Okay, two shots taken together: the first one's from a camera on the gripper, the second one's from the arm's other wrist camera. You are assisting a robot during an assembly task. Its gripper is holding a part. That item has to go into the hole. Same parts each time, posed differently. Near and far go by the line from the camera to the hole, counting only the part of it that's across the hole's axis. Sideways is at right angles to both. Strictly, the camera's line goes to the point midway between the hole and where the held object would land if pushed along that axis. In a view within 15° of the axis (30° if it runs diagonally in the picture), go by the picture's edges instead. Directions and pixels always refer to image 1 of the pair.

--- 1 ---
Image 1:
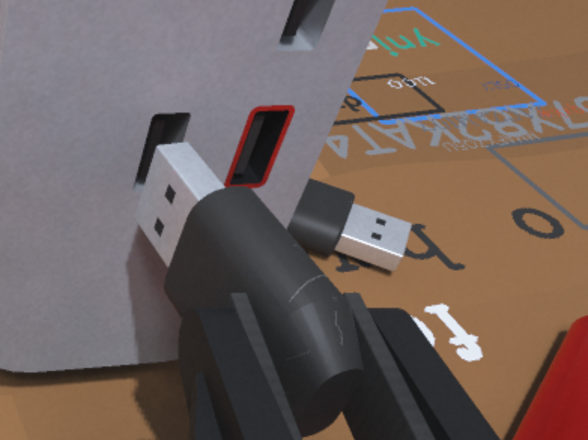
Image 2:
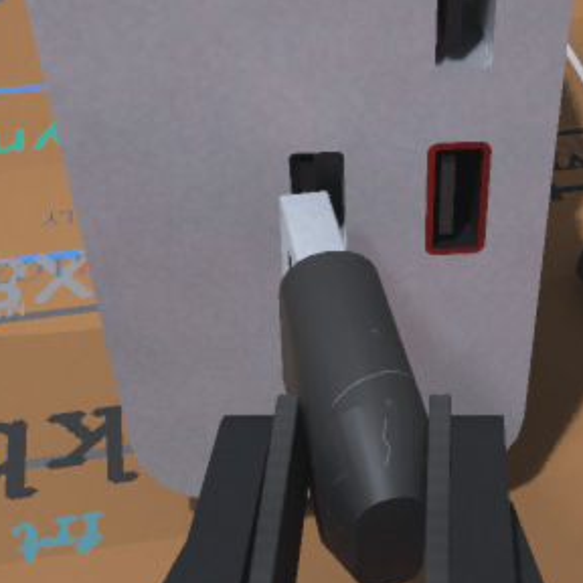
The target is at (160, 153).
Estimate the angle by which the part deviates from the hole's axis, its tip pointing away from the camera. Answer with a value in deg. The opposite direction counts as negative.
-5
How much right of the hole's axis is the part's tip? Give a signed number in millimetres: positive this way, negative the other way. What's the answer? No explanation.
-2
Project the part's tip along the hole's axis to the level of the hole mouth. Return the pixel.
(148, 158)
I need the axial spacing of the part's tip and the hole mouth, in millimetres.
5 mm

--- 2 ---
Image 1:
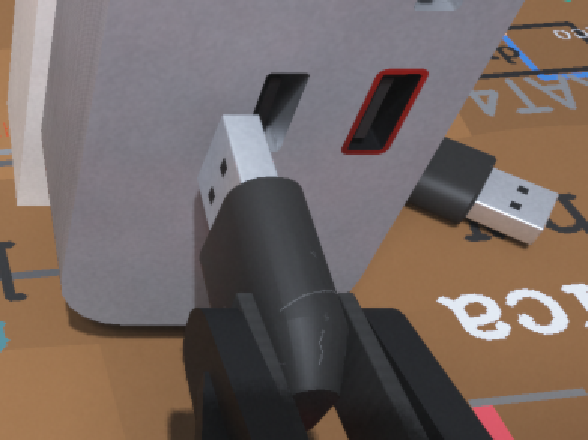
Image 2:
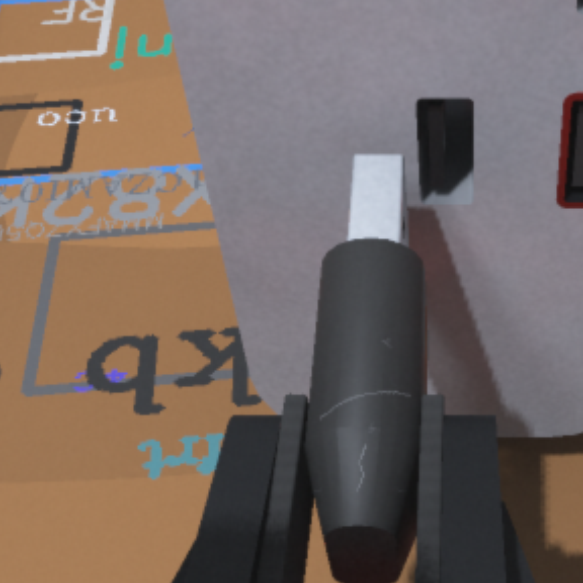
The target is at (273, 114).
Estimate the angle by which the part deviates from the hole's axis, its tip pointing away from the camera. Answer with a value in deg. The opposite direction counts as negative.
-5
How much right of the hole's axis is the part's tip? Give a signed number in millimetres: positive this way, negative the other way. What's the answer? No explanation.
-6
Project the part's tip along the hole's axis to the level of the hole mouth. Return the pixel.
(220, 130)
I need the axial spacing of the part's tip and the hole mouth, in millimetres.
3 mm

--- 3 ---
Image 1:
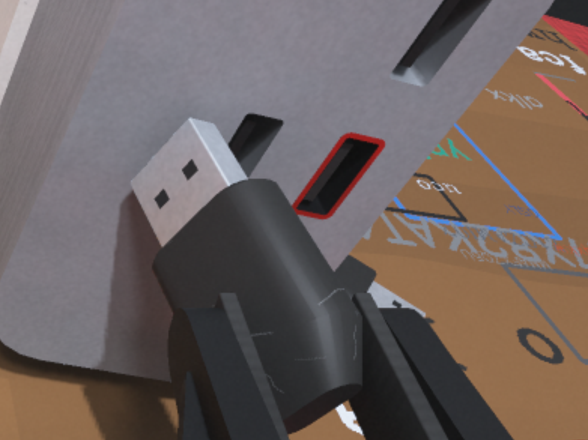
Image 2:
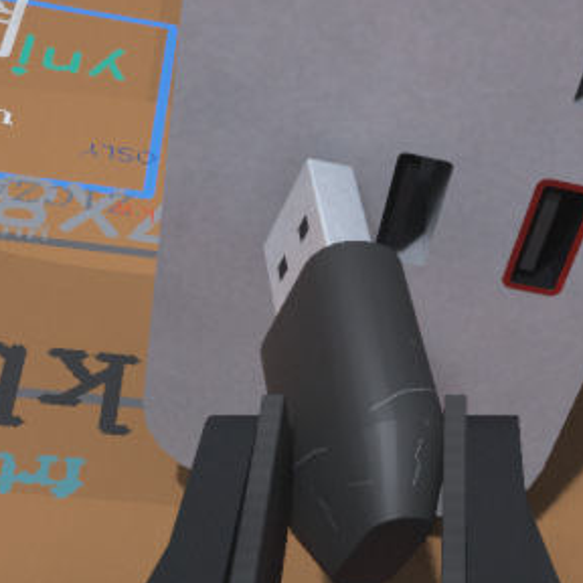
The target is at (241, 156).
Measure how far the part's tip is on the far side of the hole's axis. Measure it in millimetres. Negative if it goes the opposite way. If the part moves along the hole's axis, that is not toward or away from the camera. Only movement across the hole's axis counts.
-6
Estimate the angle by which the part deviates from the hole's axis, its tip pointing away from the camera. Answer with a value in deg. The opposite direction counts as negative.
-16
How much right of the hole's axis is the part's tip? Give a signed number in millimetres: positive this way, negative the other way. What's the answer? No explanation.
-8
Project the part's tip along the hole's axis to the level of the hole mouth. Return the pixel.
(167, 146)
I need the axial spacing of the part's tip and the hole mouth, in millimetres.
1 mm

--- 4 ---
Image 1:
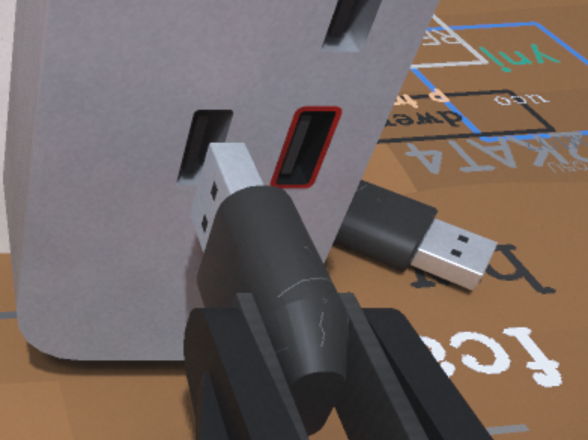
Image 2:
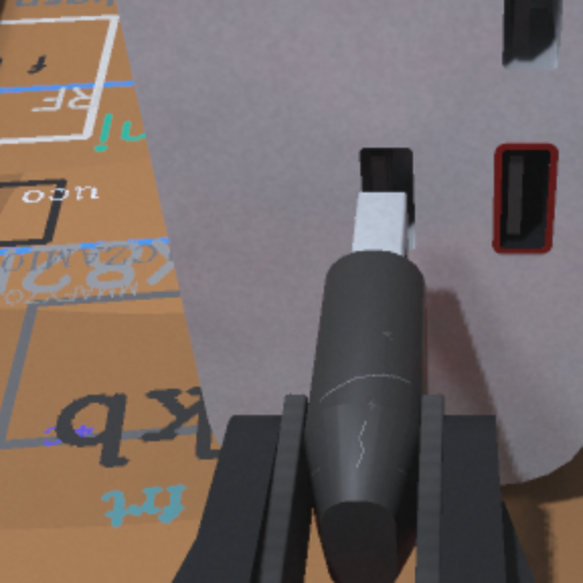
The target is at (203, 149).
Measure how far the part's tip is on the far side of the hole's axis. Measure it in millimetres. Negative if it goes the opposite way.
0
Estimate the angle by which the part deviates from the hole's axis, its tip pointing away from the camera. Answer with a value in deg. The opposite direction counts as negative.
0
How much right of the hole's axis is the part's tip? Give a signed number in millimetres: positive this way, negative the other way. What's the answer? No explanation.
0
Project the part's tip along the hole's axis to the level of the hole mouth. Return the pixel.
(203, 149)
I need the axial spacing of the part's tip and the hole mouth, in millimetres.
7 mm

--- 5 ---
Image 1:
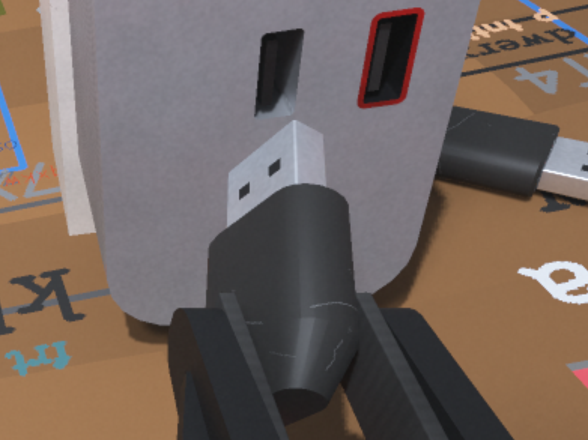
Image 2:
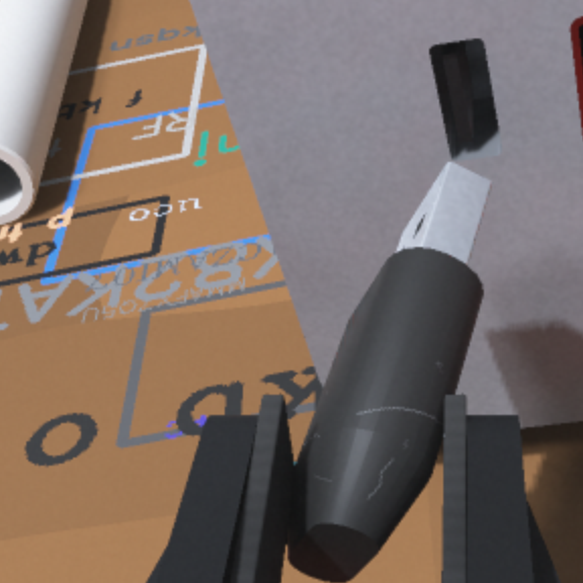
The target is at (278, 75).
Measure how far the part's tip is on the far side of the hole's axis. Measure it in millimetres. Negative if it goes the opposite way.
4
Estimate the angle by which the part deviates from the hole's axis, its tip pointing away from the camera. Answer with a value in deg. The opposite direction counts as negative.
-2
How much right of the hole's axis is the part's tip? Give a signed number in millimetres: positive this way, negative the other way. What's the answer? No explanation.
-5
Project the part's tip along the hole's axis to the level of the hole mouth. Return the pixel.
(252, 114)
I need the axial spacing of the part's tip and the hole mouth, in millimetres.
9 mm

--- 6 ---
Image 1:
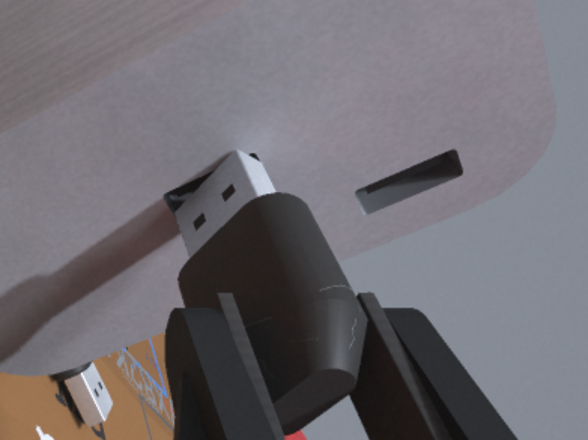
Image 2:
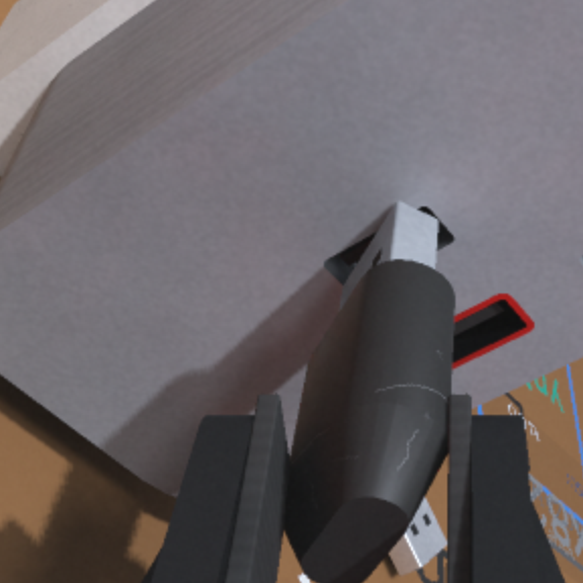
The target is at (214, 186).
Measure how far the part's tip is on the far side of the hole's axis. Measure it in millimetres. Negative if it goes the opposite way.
0
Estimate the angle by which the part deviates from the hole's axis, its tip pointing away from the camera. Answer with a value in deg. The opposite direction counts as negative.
3
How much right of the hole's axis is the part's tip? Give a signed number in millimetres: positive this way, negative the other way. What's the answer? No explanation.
0
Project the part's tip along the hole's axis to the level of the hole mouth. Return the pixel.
(216, 186)
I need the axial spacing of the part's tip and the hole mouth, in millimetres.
0 mm
